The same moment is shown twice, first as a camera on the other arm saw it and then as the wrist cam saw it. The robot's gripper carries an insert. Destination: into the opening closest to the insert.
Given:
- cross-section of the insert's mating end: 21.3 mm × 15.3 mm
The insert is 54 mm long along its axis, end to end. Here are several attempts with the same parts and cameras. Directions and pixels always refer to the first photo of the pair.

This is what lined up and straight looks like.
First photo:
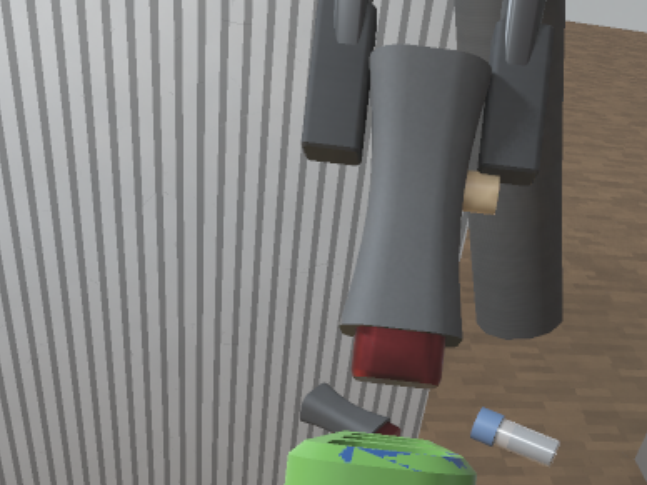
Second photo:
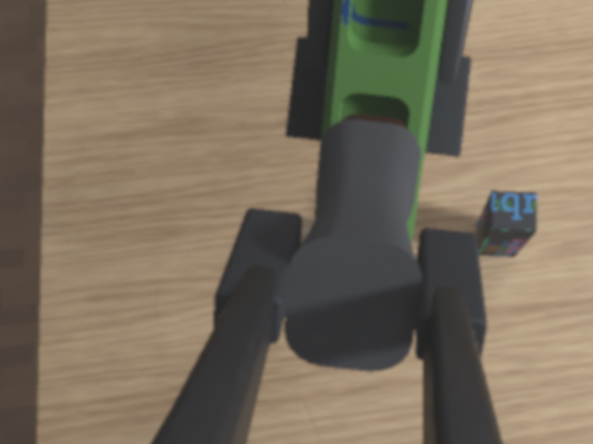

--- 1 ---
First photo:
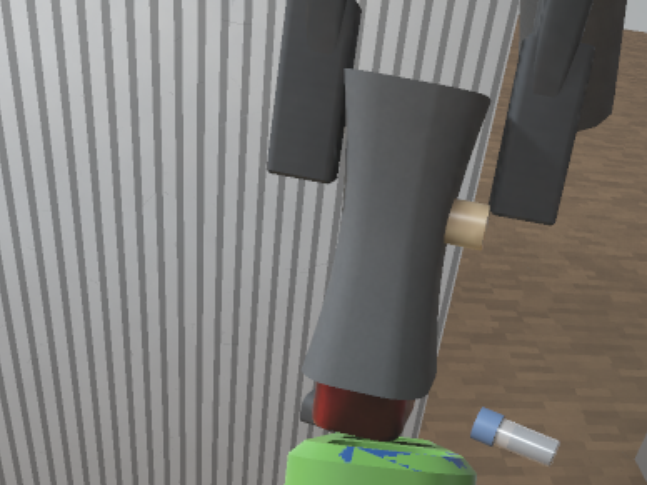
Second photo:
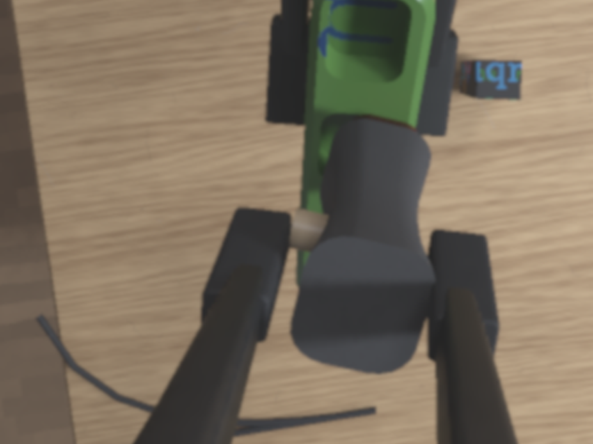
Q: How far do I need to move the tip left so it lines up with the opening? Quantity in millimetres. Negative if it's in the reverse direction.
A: -4.8
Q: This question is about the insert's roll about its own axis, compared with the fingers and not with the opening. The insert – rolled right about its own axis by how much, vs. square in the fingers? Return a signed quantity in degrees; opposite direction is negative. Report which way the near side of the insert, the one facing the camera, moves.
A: -7
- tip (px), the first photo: (364, 415)
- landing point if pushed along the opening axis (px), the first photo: (361, 438)
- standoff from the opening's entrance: 4.0 mm
